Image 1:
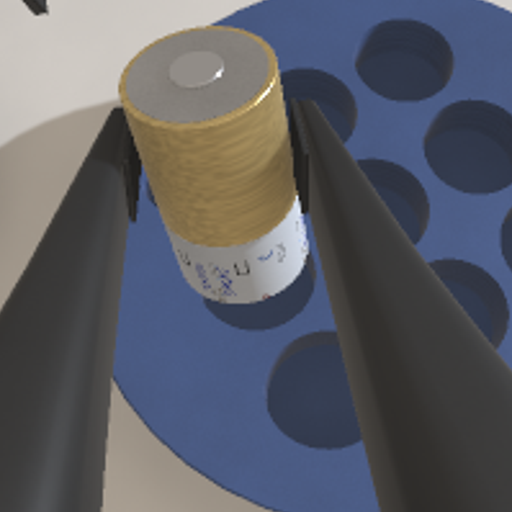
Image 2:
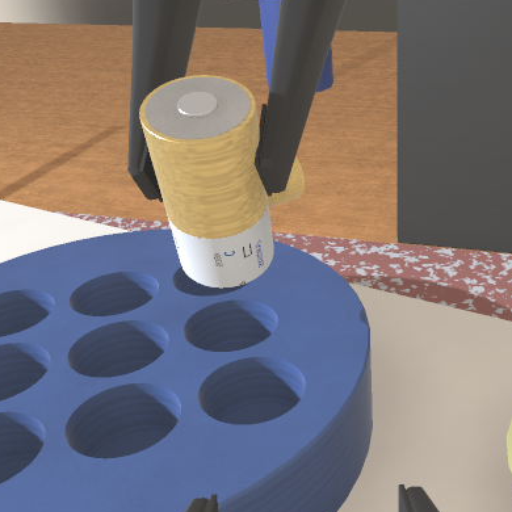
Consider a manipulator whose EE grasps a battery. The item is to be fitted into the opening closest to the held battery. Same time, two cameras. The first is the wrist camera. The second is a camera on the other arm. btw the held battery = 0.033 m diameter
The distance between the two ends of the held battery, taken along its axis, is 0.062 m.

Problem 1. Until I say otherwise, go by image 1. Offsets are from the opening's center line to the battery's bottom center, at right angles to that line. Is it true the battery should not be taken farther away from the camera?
No

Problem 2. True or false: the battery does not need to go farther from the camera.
False

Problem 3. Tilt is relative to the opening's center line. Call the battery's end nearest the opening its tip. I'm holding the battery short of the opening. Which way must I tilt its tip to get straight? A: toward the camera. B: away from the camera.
B

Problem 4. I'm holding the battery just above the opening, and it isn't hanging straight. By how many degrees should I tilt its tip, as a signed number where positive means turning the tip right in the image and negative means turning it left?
-2°

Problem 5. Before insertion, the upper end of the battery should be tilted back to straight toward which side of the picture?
Right

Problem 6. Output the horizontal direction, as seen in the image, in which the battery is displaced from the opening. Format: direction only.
left
